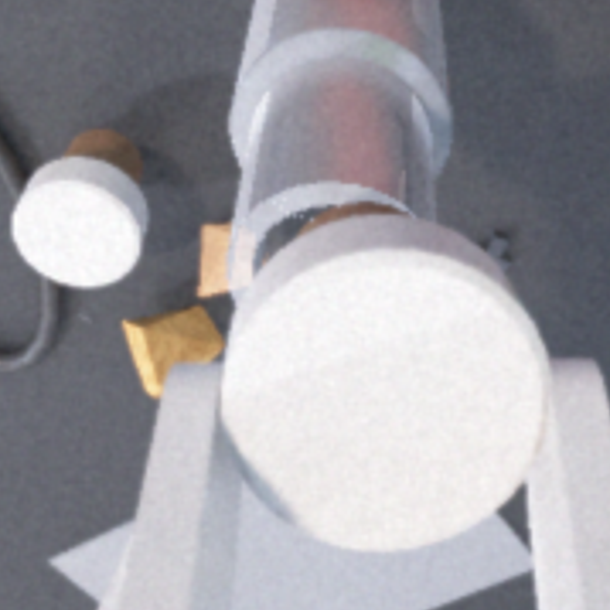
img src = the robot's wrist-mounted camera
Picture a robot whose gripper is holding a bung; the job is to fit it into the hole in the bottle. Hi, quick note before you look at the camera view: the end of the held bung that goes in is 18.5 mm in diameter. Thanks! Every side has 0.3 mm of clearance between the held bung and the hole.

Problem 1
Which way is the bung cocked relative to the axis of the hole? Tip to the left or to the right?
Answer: left
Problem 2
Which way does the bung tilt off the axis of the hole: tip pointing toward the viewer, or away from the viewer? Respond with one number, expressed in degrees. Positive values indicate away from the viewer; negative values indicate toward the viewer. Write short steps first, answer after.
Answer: If it were straight, the bung would be seen about 36° from end-on
It's seen about 20° from end-on
Its back end leans 36 - 20 = 16° toward the viewer, so its tip points away from the viewer
Answer: +16
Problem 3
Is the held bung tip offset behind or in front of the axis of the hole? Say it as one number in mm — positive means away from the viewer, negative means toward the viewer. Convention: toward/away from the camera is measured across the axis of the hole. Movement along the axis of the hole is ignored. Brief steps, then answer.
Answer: Tip at (364, 280), hole at (333, 274)
Gap along the axis ≈ 12.0 mm
Pushed straight in, it lands at (365, 217)
Its miss has a component of 58.3 px toward the viewer
Scale that way ≈ 7.29 px/mm
Offset = 58.3 / 7.29 = 8.0 mm
Answer: -8.0
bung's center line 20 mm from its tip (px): (378, 357)
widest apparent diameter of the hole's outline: 164 px
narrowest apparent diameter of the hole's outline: 133 px
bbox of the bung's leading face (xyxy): [282, 201, 445, 355]
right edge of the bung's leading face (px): (445, 282)
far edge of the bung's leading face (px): (362, 355)
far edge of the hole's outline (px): (331, 338)
